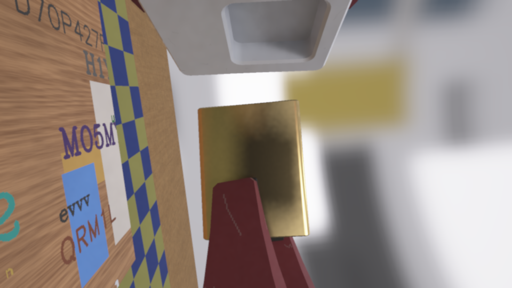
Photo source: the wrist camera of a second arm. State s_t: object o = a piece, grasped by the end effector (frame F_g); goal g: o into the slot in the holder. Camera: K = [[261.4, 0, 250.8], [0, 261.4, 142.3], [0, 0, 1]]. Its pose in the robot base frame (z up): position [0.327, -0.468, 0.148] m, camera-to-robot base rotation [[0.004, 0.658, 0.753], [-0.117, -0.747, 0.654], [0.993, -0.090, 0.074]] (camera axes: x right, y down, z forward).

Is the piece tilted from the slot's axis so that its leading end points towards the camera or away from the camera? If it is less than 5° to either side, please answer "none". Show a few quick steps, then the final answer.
Leading end at (251, 113)
10 mm back along its center line: (254, 151)
If it were straight, that would be at (252, 150)
The difference has a component of 1.4 px away from the camera
At about 0.88 px/mm, that's 1.4 / 0.88 = 1.6 mm
Its tail end leans asin(1.6 / 10) = 9° that way, so its leading end points towards the camera
Final answer: towards

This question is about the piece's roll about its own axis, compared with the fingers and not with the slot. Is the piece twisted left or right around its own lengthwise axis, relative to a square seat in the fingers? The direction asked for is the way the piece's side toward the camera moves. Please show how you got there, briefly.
Across its leading end, its midline runs from (209, 117) to (295, 110)
Square in the fingers, that would run from (210, 118) to (295, 108)
So it's rolled about 7° right
Final answer: right

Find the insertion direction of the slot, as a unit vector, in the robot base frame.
[-0.45, 0.89, 0.09]

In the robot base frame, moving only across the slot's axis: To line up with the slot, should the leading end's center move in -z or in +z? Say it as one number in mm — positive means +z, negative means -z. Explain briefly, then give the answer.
Move right ≈ 7.0 mm, along [-0.06, -0.13, 0.99]
Move away from the camera ≈ 2.4 mm, along [0.89, 0.44, 0.11]
z: 7.0 × 0.99 + 2.4 × 0.11 = 7.2 mm
Final answer: +7.2

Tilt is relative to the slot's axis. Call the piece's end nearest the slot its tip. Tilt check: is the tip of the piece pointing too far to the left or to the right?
left

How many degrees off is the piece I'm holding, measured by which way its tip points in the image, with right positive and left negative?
-2°

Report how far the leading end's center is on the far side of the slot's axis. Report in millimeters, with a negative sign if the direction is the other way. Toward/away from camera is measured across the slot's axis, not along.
-2.4

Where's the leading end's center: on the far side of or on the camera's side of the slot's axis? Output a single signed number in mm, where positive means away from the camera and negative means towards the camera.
-2.4

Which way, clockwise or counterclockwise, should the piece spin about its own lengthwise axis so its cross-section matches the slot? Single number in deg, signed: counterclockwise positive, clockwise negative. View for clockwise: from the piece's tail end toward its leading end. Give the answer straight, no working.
-3

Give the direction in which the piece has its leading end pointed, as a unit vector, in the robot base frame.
[-0.58, 0.81, 0.03]
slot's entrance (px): (274, 37)
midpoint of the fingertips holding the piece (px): (251, 183)
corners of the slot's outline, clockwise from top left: (223, 6), (330, 0), (311, 60), (234, 63)
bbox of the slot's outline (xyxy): [223, 0, 330, 63]
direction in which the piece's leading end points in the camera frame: [-0.06, -0.99, 0.10]
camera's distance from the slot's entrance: 8.3 cm
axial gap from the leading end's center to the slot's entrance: 24.5 mm
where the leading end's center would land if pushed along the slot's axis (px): (249, 34)
